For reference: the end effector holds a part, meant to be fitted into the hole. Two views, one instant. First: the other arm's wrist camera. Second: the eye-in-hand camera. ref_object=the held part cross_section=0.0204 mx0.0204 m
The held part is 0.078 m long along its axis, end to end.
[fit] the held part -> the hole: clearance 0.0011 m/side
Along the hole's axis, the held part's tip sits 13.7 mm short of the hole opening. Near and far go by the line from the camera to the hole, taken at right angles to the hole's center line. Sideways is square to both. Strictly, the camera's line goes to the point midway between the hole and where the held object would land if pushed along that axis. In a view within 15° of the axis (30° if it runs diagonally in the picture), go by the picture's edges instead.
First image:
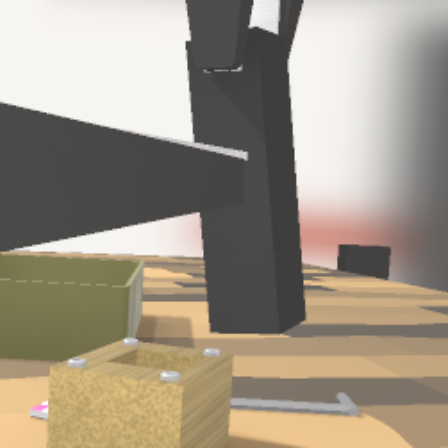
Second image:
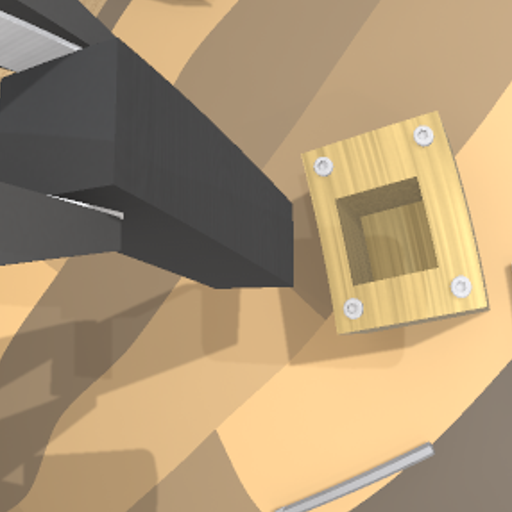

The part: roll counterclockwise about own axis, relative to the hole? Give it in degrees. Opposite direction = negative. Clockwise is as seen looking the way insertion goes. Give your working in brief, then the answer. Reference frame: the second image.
Across its tip, its midline runs from (253, 207) to (253, 287)
Matched to the hole, that would run from (247, 208) to (260, 287)
So it's rolled about 9° clockwise
Answer: -9
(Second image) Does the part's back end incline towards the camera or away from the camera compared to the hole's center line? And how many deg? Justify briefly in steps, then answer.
If it were straight, the part would be seen about 27° from end-on
It's seen about 23° from end-on
Its back end leans 27 - 23 = 4° towards the camera, so its tip points away from the camera
Answer: Towards, 4°
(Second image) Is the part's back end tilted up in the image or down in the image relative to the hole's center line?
Up
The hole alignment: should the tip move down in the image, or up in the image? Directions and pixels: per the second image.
Up
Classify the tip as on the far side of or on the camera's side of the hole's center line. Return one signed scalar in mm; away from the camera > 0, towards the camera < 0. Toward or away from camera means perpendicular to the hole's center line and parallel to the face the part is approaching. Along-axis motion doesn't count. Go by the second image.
25.8
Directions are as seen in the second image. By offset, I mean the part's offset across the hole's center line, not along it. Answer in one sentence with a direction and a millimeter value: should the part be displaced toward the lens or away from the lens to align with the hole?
It should be displaced 25.8 mm toward the lens.
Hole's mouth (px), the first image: (156, 359)
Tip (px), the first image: (258, 326)
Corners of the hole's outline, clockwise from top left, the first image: (106, 361), (137, 348), (204, 357), (179, 371)
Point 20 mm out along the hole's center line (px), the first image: (160, 293)
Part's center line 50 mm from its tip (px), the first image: (245, 146)
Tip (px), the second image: (254, 246)
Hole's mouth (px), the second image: (385, 231)
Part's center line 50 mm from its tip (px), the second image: (156, 185)
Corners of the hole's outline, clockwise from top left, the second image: (334, 199), (416, 176), (438, 267), (352, 286)
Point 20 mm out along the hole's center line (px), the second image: (366, 217)
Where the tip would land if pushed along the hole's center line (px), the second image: (275, 253)
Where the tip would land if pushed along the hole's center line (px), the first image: (255, 374)
